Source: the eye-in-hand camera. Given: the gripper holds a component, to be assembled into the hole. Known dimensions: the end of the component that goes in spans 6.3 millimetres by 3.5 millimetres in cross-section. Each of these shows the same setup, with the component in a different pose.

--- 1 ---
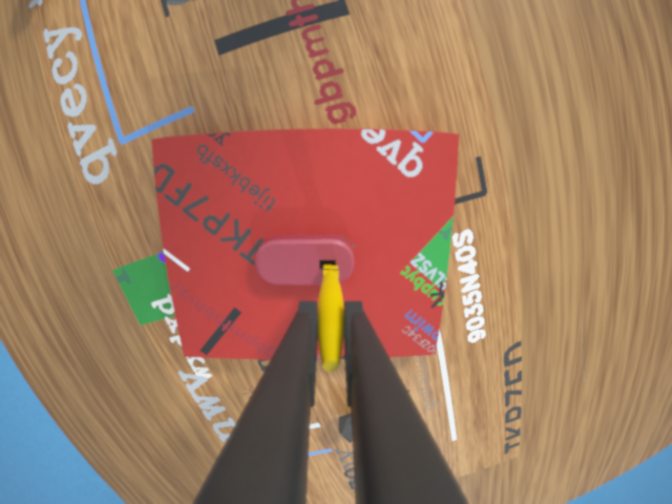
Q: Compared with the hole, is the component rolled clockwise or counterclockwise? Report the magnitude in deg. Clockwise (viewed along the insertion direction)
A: clockwise, 3°
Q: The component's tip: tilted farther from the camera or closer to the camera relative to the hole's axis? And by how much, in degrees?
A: closer, 2°
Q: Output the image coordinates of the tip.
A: (330, 268)
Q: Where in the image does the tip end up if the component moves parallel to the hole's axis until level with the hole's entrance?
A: (330, 268)

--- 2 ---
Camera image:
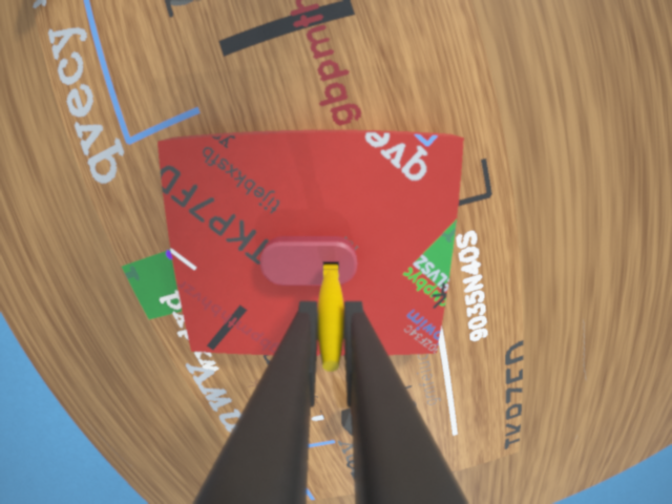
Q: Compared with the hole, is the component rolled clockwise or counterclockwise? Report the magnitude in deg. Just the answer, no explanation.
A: 0°
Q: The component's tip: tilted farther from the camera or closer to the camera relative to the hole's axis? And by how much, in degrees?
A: 0°
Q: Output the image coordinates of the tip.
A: (330, 268)
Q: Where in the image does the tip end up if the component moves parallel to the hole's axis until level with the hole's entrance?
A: (330, 266)

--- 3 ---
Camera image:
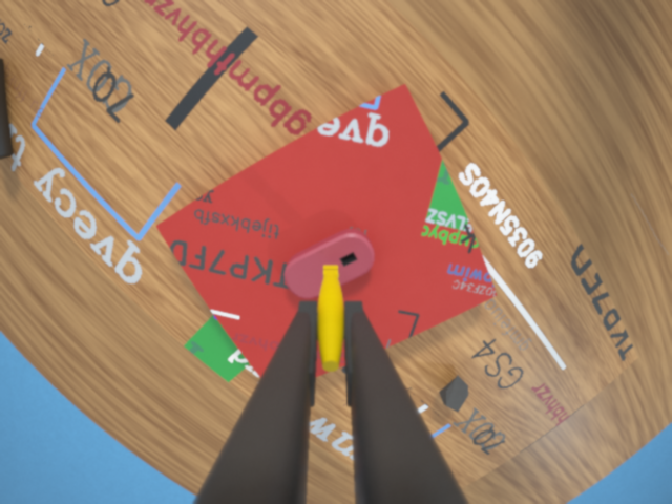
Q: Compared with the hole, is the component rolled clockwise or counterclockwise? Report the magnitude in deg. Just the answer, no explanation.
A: clockwise, 28°
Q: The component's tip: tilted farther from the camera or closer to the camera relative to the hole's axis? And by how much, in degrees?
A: closer, 3°
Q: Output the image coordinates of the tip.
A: (330, 268)
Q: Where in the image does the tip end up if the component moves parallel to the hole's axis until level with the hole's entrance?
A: (331, 264)

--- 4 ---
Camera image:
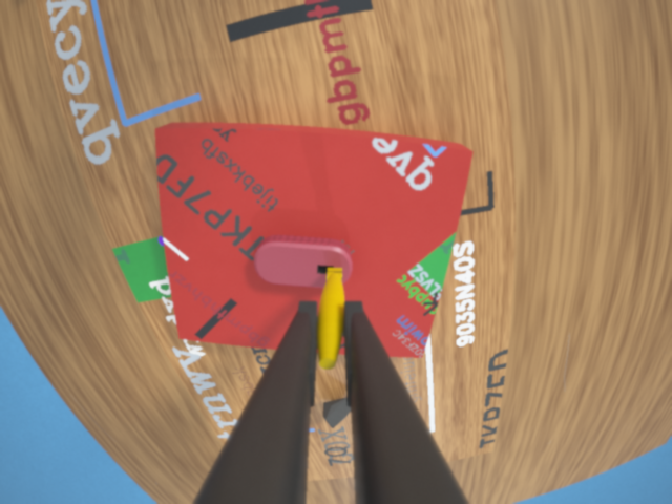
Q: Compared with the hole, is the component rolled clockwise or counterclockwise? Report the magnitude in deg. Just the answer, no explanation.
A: counterclockwise, 5°
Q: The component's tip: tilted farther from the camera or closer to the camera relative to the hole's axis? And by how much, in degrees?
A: farther, 6°
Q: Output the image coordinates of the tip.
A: (335, 271)
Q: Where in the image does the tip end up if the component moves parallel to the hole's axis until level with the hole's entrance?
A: (335, 270)

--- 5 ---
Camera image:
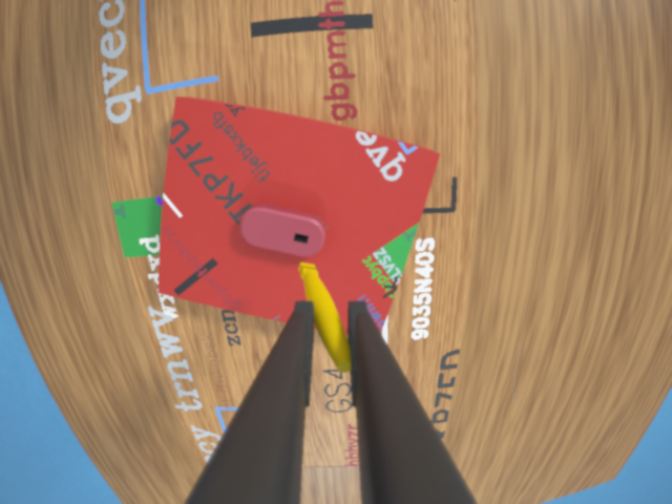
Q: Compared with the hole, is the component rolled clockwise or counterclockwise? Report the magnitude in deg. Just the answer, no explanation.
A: clockwise, 3°
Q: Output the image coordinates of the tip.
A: (306, 266)
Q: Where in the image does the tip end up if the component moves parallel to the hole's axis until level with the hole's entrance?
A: (309, 243)

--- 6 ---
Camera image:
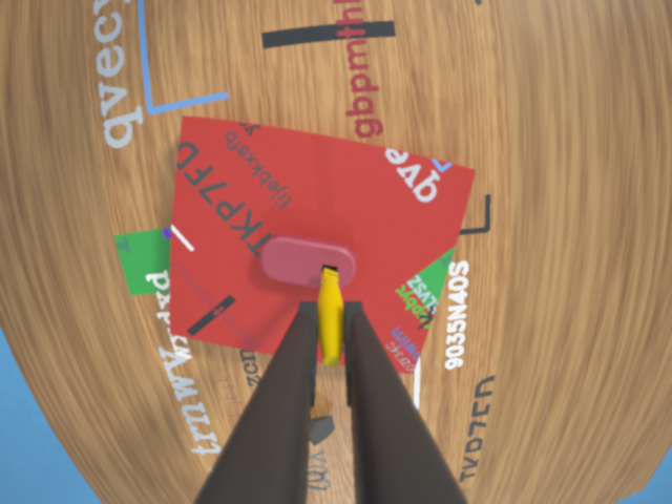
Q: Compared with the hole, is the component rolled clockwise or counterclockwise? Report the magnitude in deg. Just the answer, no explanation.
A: clockwise, 11°
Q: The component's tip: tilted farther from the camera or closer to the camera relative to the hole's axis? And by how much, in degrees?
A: 0°
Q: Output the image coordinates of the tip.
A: (329, 273)
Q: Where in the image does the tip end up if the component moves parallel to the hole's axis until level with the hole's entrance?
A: (329, 269)

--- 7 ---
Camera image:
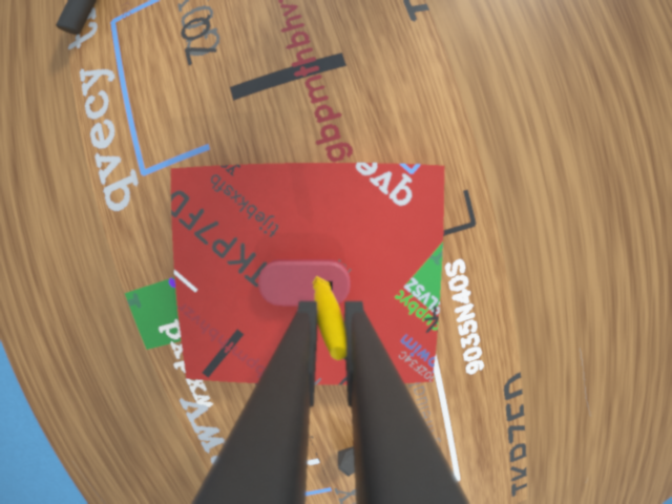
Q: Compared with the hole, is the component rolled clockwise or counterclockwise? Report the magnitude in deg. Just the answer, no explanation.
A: clockwise, 31°
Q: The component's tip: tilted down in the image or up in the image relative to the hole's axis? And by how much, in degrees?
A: up, 5°
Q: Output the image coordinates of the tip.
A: (320, 282)
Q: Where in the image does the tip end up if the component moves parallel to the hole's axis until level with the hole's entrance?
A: (321, 278)

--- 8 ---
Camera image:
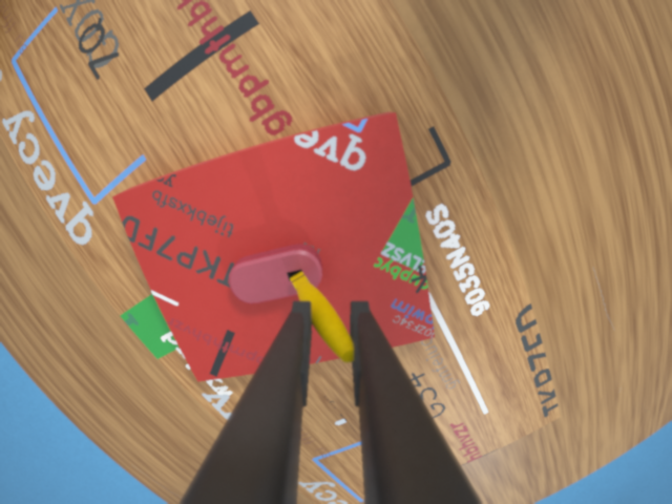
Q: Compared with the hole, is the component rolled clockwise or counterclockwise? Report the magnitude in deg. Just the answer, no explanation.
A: counterclockwise, 11°
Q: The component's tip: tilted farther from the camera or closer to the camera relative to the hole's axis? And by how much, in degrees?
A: farther, 9°
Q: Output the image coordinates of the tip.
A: (297, 278)
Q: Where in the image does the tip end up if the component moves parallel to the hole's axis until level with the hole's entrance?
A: (298, 275)
